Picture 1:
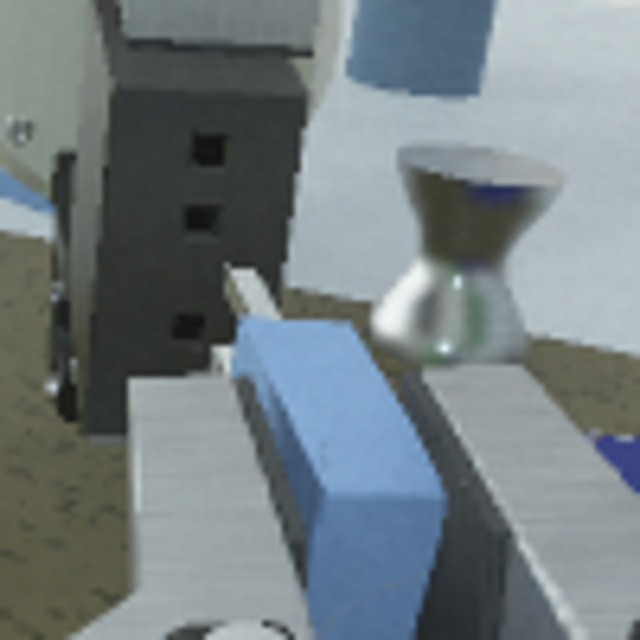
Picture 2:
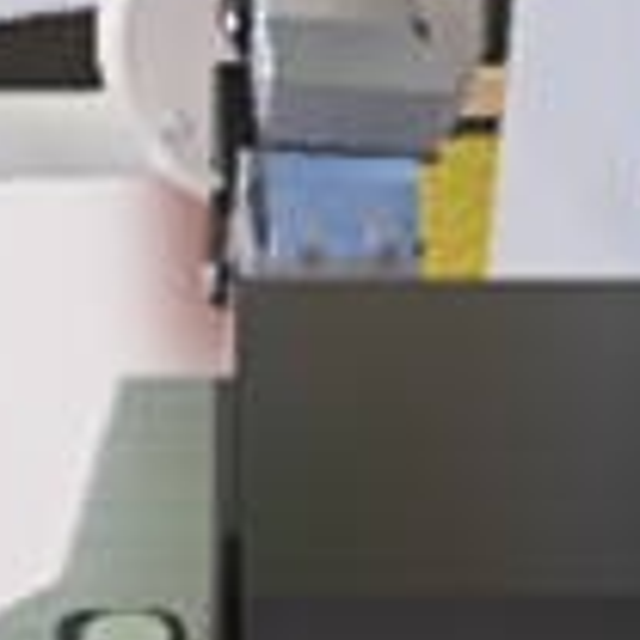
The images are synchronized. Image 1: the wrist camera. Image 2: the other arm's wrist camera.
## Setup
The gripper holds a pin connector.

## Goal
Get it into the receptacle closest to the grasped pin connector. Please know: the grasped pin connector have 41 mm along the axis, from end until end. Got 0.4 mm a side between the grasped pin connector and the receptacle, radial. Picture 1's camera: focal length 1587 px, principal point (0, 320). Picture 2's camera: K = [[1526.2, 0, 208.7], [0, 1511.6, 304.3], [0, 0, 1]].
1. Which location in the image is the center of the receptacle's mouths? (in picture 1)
(205, 187)
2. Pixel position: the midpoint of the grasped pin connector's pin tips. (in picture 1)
(231, 319)
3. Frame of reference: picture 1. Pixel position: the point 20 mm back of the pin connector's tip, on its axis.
(287, 435)
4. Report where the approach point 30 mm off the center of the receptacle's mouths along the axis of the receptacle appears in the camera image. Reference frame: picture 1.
(243, 303)
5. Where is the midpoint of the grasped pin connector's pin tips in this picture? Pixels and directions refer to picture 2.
(349, 257)
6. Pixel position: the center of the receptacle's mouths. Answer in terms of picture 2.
(357, 390)
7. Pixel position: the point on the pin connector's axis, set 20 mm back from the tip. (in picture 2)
(342, 211)
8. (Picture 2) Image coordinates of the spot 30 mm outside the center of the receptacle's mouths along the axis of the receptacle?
(331, 263)
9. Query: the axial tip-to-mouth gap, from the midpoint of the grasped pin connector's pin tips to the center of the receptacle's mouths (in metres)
0.0296
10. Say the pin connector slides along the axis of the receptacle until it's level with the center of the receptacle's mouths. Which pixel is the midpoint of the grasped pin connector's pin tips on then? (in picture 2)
(378, 382)
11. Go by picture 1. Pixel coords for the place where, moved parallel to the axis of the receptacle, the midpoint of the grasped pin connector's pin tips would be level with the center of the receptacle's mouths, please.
(196, 203)
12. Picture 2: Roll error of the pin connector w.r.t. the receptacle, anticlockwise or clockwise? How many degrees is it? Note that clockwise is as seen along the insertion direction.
3° clockwise
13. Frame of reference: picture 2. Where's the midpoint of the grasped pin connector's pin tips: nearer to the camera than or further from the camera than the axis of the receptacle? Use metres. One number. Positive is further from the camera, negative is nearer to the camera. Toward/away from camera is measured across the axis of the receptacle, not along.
-0.0004
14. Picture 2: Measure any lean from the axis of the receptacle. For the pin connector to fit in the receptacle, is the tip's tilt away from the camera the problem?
No
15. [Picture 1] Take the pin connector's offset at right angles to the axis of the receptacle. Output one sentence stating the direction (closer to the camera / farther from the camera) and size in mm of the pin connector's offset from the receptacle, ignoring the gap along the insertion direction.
The pin connector is 1.4 mm farther from the camera.
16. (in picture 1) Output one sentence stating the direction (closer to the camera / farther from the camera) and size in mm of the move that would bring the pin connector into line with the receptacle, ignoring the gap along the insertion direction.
Move it 1.4 mm closer to the camera.
